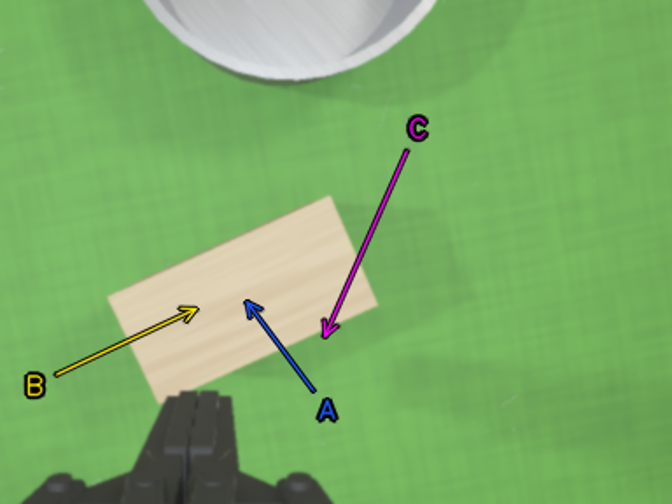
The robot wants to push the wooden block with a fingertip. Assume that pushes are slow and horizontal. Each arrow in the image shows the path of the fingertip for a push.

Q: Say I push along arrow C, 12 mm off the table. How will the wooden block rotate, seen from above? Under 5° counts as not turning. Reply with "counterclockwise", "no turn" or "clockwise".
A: clockwise
